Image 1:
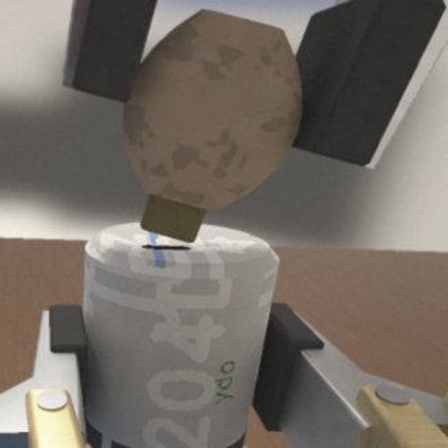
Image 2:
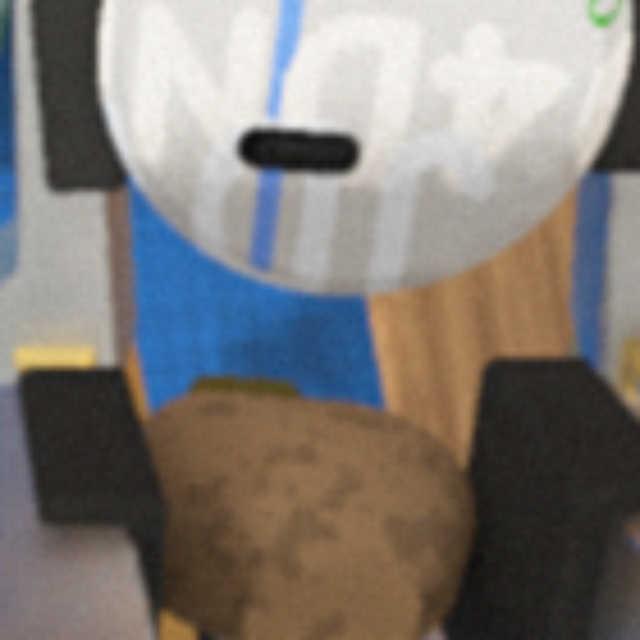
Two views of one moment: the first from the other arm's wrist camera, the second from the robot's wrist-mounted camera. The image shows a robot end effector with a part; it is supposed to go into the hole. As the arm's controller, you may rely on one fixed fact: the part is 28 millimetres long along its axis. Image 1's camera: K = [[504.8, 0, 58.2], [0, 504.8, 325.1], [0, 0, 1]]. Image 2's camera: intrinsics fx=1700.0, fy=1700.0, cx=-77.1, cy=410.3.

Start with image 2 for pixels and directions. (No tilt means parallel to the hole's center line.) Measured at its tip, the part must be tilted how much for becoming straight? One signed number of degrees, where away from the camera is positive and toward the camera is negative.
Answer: +4°
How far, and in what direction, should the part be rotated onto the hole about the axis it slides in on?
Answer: 4 degrees counterclockwise
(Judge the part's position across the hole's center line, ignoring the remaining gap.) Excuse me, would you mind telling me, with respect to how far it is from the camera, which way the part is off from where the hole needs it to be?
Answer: Too far from the camera
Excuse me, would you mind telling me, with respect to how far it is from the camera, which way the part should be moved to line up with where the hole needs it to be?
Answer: Nearer the camera
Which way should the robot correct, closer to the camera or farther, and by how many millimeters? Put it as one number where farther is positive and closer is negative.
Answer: -16.5 mm
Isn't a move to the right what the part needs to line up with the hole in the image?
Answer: Yes
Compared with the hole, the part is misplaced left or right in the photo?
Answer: Left
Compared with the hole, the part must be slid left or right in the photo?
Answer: Right
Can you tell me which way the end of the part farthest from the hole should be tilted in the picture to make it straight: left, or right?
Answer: Left
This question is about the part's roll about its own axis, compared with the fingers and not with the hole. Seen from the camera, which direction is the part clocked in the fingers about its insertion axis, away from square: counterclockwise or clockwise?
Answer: clockwise
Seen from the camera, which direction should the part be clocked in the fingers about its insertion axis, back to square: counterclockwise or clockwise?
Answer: counterclockwise
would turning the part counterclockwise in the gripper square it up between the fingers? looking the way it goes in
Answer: yes
